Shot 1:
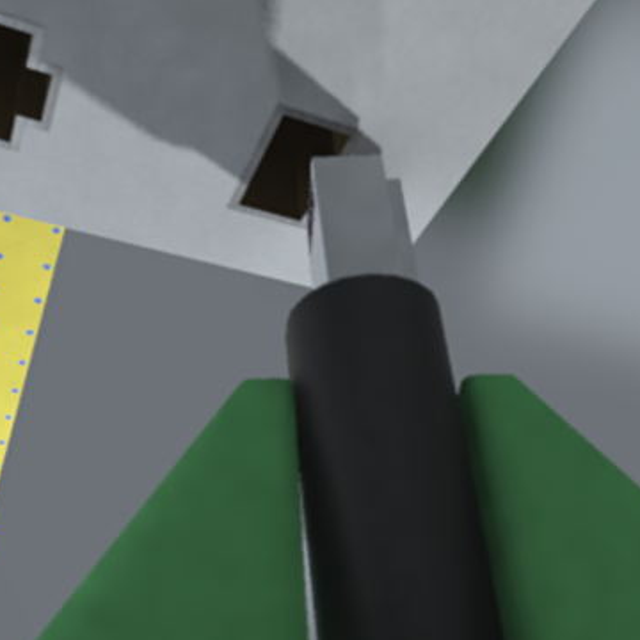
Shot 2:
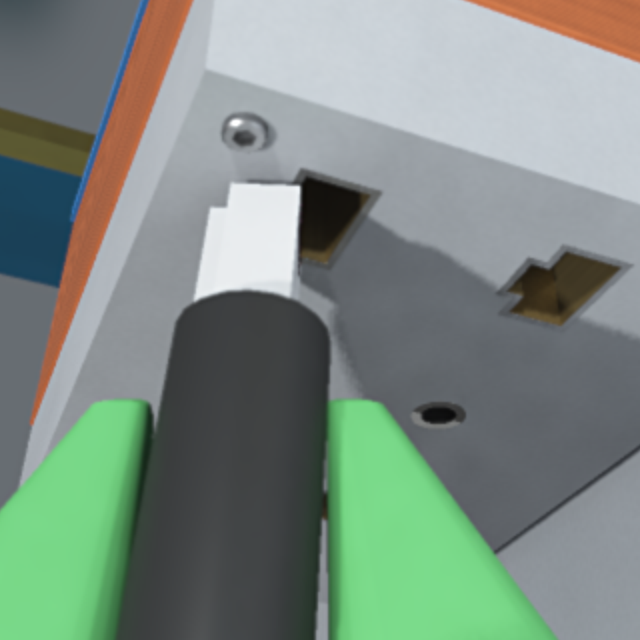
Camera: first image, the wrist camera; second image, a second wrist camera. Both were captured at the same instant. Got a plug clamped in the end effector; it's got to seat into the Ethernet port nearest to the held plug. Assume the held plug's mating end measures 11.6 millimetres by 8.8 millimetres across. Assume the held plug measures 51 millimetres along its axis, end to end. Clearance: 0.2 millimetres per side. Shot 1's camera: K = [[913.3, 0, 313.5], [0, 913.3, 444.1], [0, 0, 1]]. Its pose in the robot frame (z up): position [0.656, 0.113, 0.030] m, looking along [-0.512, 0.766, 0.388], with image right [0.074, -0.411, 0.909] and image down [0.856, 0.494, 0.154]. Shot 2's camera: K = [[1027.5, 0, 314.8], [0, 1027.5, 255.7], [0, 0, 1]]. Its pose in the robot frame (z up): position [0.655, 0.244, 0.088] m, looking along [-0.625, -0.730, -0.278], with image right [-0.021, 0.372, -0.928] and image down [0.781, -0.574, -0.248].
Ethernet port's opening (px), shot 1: (292, 171)
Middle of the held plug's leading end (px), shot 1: (341, 196)
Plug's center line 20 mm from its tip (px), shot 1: (367, 369)
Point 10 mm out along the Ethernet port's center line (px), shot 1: (299, 246)
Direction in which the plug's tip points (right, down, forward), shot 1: [-0.10, -0.89, 0.44]
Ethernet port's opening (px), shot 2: (316, 221)
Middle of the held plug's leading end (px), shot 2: (267, 225)
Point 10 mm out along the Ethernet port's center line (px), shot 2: (314, 300)
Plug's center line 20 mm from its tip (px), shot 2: (248, 389)
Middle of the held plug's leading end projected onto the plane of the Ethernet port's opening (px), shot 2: (268, 210)
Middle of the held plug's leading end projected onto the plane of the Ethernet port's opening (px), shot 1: (339, 182)

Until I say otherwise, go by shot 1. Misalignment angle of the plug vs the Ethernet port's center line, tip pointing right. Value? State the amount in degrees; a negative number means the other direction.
-1

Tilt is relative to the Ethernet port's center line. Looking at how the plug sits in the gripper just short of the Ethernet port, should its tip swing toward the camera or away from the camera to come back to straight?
Its tip should swing 5° away from the camera.

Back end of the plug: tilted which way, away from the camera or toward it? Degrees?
Away from the camera, 5°

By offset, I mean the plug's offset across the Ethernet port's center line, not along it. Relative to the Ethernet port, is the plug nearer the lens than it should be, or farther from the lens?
Farther

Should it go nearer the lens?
Yes

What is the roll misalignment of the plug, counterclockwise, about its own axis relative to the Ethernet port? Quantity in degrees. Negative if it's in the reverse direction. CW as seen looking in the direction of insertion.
22

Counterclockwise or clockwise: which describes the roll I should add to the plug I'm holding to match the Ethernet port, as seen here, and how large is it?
Clockwise, 22°.
